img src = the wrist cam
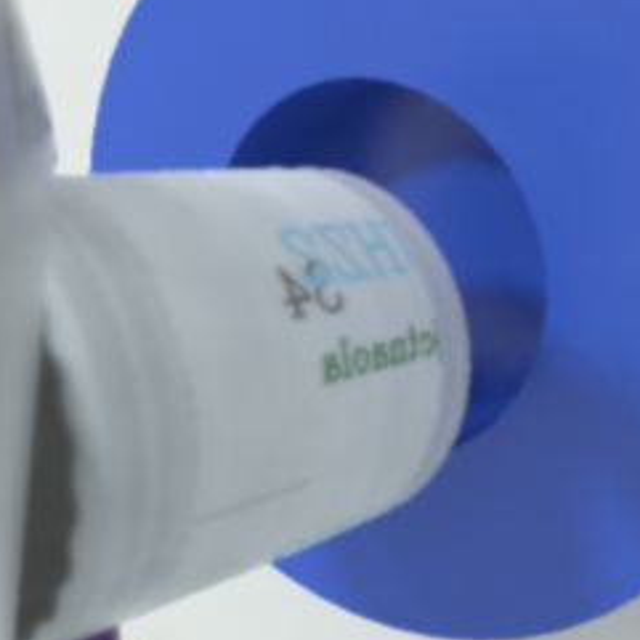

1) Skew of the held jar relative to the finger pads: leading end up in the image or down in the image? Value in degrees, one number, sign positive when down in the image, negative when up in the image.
8
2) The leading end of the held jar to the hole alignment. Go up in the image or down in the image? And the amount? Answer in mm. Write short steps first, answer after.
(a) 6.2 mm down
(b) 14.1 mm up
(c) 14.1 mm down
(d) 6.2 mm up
Leading end at (327, 344), hole at (363, 274)
Gap along the axis ≈ 12.3 mm
Pushed straight in, it lands at (377, 319)
Its miss has a component of 45.9 px down in the image
Scale that way ≈ 7.42 px/mm
Offset = 45.9 / 7.42 = 6.2 mm
=> d
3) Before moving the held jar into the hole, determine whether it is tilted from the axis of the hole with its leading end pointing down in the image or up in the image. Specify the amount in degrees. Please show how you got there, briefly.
Leading end at (327, 344)
30 mm back along its center line: (147, 384)
If it were straight, that would be at (167, 426)
The difference has a component of 46.4 px up in the image
At about 9.59 px/mm, that's 46.4 / 9.59 = 4.8 mm
Its back end leans asin(4.8 / 30) = 9° that way, so its leading end points down in the image
=> down, 9°
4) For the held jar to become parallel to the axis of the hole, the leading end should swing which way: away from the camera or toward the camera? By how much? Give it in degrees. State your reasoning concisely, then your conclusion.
If it were straight, the held jar would be seen about 38° from end-on
It's seen about 40° from end-on
Its back end leans 40 - 38 = 2° away from the camera, so its leading end points toward the camera
=> away, 2°
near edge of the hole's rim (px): (523, 193)
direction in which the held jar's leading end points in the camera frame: [0.79, -0.15, 0.59]
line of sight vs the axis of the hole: 34°
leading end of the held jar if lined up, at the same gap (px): (313, 297)
